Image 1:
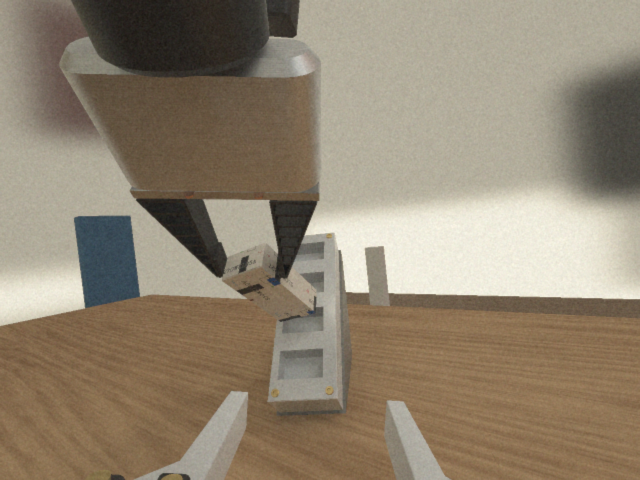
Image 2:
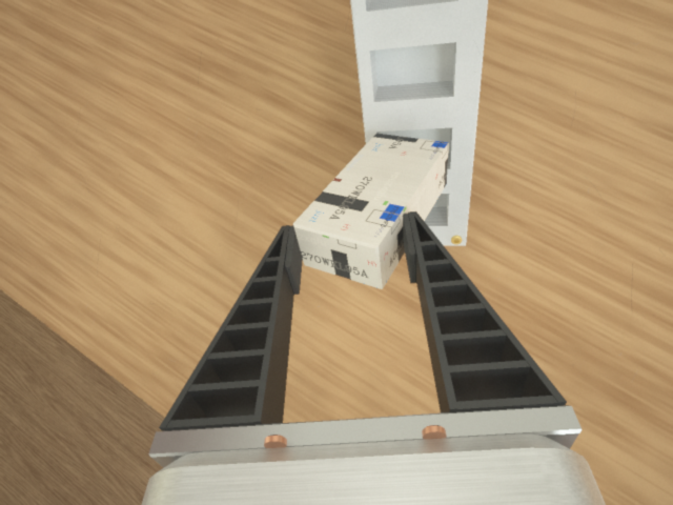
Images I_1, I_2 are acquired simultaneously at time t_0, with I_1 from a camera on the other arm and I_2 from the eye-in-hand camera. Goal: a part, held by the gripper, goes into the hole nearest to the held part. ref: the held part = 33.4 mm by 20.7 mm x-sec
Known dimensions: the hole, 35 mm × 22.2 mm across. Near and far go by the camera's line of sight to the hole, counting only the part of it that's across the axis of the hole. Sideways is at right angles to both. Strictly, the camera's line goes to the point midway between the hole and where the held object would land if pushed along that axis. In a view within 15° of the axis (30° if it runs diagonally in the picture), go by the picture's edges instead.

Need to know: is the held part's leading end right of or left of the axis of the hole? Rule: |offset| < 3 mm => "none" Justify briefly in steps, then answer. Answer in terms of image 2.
Tip at (412, 157), hole at (414, 150)
Gap along the axis ≈ 14.3 mm
Pushed straight in, it lands at (413, 141)
Its miss has a component of 1.5 px left
Scale that way ≈ 2.1 px/mm
Offset = 1.5 / 2.1 = 0.7 mm
Answer: none
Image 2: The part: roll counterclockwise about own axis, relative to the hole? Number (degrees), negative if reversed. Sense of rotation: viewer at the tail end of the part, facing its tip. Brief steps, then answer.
Across its tip, its midline runs from (380, 152) to (446, 162)
Matched to the hole, that would run from (380, 152) to (446, 162)
So it's rolled about 0°
Answer: 0
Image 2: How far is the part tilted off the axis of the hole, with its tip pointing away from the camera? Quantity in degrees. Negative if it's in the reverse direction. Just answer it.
-1
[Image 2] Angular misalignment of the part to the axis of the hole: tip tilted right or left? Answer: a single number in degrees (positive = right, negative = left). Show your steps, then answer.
Tip at (412, 157)
50 mm back along its center line: (362, 223)
If it were straight, that would be at (406, 229)
The difference has a component of 45.1 px left
At about 2.67 px/mm, that's 45.1 / 2.67 = 16.9 mm
Its tail end leans asin(16.9 / 50) = 20° that way, so its tip points right
Answer: 20
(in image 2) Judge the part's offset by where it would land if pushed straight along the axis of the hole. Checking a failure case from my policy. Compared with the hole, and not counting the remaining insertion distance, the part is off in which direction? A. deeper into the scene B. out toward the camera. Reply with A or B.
B
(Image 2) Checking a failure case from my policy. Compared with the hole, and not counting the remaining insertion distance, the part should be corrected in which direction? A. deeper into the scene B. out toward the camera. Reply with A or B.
A
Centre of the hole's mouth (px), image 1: (303, 319)
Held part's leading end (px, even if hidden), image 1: (299, 306)
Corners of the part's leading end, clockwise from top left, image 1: (284, 300), (316, 291), (315, 312), (282, 321)
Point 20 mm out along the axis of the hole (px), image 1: (297, 308)
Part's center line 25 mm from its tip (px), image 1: (281, 292)
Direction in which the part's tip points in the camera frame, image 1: [0.47, 0.57, 0.67]
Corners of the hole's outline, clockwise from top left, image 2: (376, 131), (452, 127), (450, 169), (380, 171)
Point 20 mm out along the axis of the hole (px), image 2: (412, 173)
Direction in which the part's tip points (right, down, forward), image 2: [0.49, -0.64, 0.59]
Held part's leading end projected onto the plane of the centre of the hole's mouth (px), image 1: (303, 314)
